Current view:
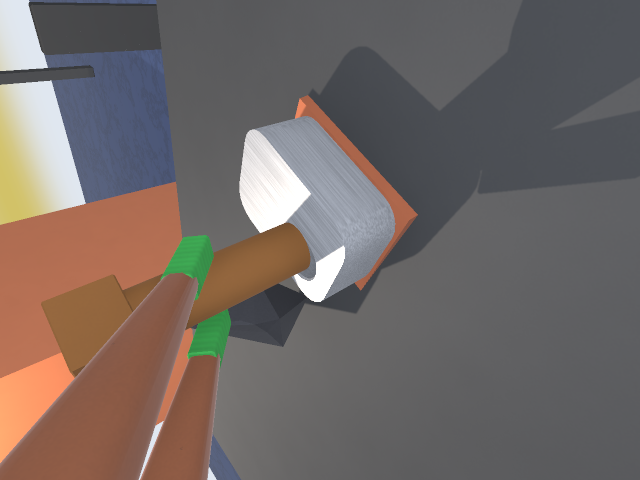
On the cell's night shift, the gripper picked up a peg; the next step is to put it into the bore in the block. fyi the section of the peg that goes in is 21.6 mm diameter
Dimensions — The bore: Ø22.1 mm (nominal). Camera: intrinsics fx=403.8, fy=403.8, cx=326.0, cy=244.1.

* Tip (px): x=294, y=246
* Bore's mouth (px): x=299, y=255
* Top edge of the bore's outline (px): x=287, y=231
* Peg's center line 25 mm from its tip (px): x=242, y=270
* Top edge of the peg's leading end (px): x=284, y=223
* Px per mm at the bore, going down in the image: 2.4
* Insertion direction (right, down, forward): [0.77, -0.37, 0.52]
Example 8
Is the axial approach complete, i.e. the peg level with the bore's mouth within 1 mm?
Yes
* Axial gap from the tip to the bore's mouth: 0 mm
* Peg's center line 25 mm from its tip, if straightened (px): x=242, y=270
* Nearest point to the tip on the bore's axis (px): x=298, y=255
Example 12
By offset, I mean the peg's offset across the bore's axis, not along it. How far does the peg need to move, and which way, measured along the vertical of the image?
4 mm toward the bottom
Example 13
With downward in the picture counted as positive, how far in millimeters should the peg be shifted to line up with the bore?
+4 mm
